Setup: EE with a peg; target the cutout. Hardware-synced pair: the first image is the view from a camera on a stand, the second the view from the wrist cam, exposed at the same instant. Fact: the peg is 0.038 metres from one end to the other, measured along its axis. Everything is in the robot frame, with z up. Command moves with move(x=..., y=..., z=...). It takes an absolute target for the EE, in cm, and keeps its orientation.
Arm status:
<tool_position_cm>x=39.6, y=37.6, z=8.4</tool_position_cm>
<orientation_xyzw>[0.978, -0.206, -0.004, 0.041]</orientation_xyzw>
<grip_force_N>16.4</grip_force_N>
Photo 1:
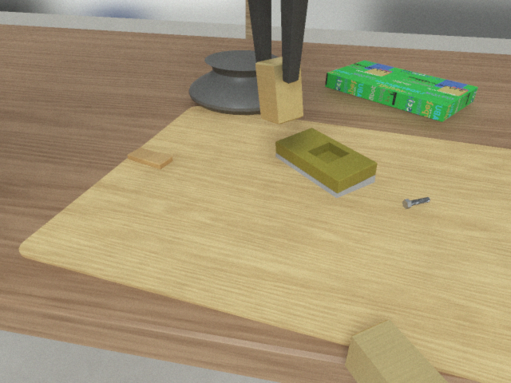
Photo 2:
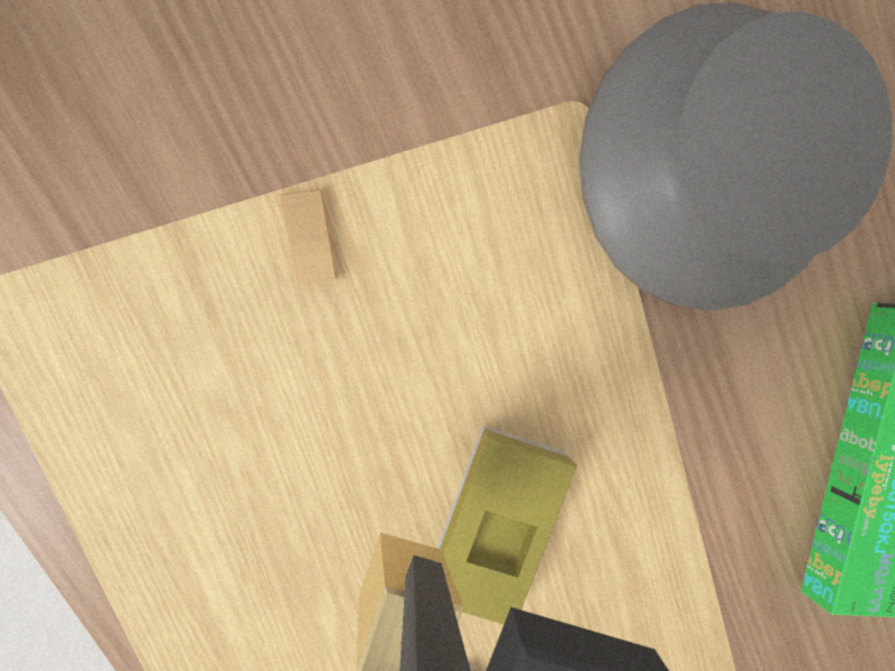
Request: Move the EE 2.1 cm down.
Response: move(x=39.6, y=37.6, z=6.3)
